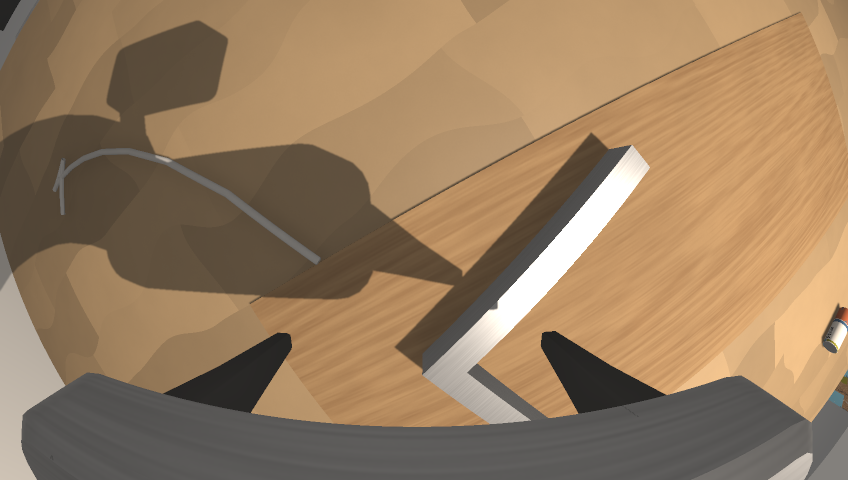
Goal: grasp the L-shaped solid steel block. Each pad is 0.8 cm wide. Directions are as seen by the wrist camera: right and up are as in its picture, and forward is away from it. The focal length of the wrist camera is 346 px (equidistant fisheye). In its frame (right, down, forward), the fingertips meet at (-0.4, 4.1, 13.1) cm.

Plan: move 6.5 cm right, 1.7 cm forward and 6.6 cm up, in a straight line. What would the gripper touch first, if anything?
Nothing

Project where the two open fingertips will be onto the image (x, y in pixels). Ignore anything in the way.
(448, 183) and (647, 188)

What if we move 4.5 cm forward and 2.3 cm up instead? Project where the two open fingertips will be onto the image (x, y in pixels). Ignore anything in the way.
(320, 275) and (515, 273)

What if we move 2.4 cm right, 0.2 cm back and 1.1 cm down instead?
(346, 371) and (591, 361)

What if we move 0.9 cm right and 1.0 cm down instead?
(313, 364) and (559, 359)

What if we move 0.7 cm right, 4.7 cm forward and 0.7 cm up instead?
(334, 304) and (525, 301)

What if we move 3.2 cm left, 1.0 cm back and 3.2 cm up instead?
(209, 262) and (467, 262)

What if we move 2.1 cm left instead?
(247, 336) and (490, 342)

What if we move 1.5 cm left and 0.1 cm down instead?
(259, 340) and (505, 344)
